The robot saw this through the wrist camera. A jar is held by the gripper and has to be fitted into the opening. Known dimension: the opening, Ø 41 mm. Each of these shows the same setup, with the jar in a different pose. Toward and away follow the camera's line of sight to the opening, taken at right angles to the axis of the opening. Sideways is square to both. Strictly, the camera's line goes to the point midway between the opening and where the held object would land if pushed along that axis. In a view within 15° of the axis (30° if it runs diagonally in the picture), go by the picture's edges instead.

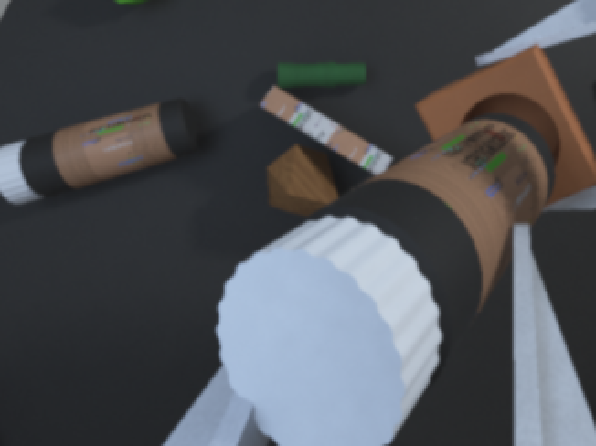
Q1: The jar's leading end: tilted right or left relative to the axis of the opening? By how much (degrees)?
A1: Right, 11.8 degrees

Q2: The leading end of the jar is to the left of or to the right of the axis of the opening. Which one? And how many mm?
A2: Right, 1 mm
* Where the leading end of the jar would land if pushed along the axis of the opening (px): (509, 146)
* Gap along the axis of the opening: 24 mm

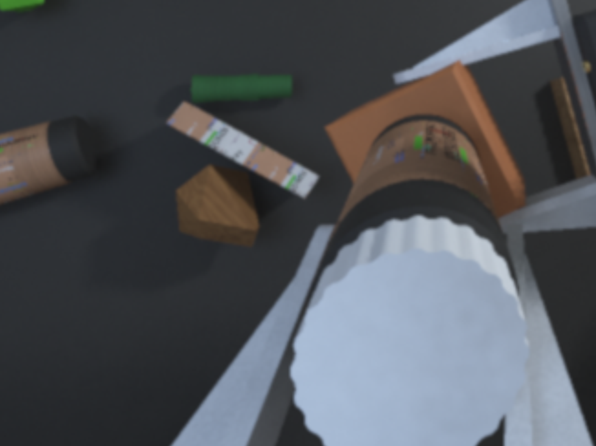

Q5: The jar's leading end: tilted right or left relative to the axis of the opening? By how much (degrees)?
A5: Left, 8.4 degrees
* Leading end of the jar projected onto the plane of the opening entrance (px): (427, 158)
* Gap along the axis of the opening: 9 mm

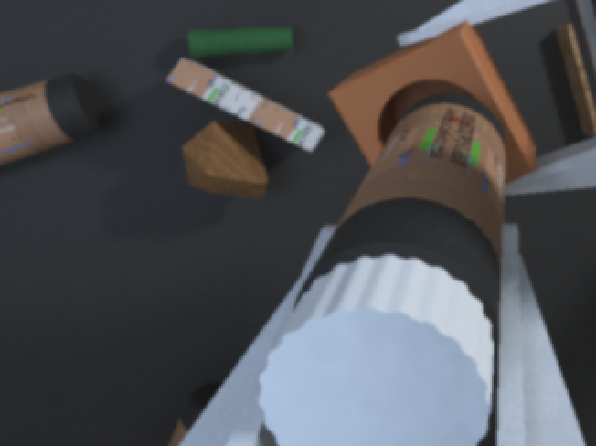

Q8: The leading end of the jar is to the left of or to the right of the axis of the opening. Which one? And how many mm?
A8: Right, 7 mm
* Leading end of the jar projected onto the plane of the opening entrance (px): (452, 137)
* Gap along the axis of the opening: 5 mm

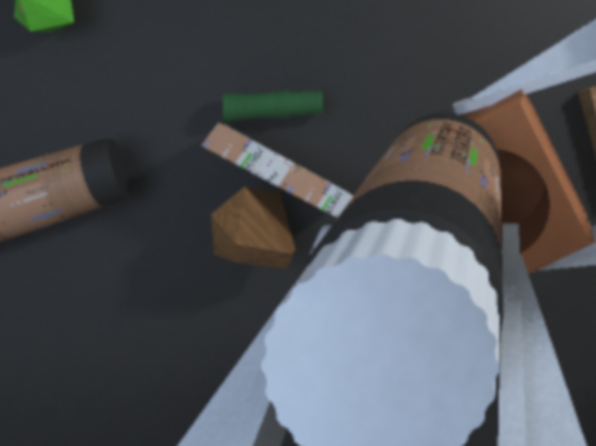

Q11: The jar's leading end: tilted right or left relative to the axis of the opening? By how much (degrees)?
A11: Left, 2.1 degrees

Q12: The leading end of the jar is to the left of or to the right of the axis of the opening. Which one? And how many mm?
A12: Left, 20 mm
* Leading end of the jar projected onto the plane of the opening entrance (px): (445, 164)
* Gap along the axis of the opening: 1 mm

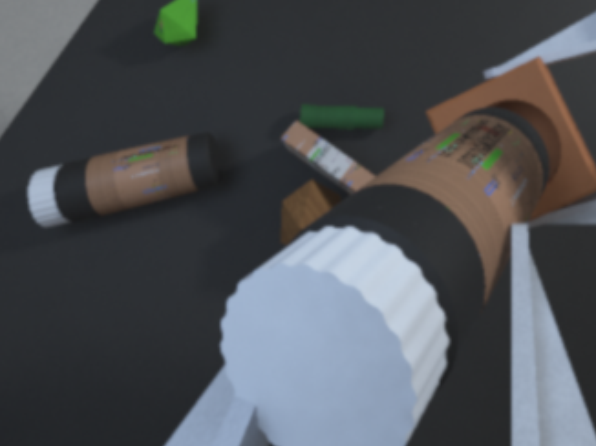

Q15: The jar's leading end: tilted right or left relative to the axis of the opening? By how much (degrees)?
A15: Right, 8.1 degrees

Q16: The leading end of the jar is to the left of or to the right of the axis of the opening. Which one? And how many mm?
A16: Left, 1 mm
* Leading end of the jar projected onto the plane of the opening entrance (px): (510, 149)

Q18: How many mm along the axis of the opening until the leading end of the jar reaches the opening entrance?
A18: Hard to tell from nearly end-on: roughly 23 to 45 mm. A side view would help.

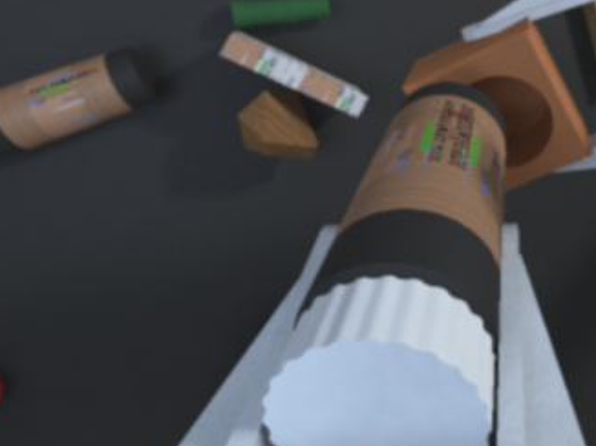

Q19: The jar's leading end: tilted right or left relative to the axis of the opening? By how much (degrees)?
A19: 0.0 degrees

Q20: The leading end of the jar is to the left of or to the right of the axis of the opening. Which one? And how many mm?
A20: Left, 18 mm
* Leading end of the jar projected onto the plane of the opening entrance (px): (456, 105)
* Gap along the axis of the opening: 20 mm

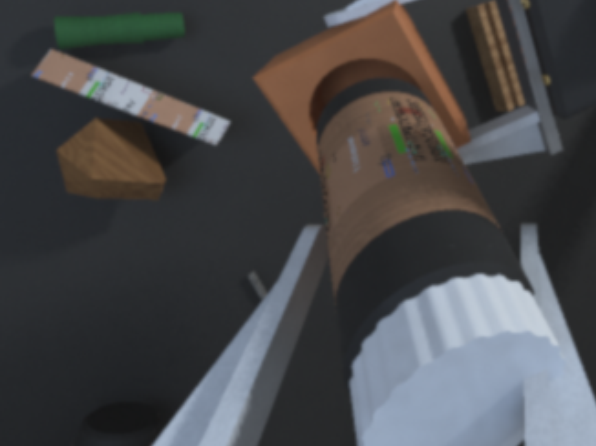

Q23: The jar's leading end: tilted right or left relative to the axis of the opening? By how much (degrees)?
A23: Left, 13.7 degrees

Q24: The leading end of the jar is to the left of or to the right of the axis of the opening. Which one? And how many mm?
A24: Right, 3 mm
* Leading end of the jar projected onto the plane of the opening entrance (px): (379, 112)
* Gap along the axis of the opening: 13 mm

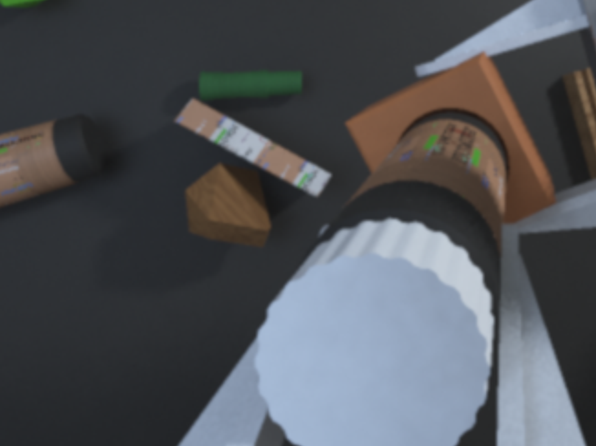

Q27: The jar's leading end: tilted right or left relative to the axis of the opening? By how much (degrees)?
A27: 0.0 degrees

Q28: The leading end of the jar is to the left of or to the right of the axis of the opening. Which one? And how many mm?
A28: 0 mm
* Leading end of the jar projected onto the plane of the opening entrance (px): (451, 165)
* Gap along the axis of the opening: 0 mm
